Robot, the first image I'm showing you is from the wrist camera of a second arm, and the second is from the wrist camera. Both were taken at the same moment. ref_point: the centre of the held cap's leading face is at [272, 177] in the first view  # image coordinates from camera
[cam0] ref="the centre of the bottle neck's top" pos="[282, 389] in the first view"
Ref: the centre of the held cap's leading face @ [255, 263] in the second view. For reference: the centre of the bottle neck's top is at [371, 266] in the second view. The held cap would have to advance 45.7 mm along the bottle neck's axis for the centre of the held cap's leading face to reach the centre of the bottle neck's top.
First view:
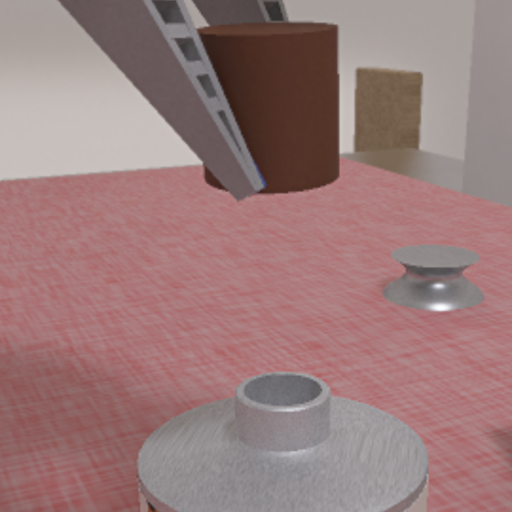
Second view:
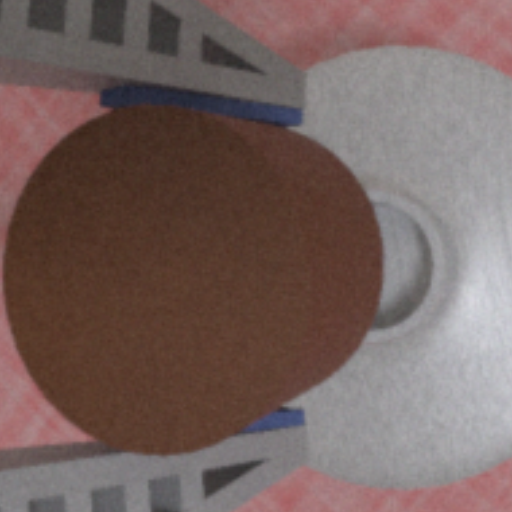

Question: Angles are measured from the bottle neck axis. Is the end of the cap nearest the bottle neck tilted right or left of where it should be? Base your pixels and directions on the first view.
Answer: right
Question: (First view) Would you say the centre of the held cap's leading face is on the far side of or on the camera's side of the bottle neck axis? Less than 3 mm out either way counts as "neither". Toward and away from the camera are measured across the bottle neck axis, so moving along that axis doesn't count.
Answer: neither
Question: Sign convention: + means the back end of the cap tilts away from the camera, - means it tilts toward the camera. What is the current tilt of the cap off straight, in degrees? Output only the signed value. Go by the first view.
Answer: -3
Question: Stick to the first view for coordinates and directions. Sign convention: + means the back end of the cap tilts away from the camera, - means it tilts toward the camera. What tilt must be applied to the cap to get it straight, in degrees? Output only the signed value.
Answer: +3
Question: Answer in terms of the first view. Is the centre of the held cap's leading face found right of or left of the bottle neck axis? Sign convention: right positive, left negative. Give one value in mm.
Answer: -1.6
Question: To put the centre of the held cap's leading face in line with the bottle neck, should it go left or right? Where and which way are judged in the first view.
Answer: right
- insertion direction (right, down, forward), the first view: [0.00, 0.92, 0.39]
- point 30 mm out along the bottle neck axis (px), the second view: [312, 262]
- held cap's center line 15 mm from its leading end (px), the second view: [202, 272]
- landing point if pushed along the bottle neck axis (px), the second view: [359, 268]
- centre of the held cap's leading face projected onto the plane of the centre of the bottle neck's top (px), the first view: [275, 388]
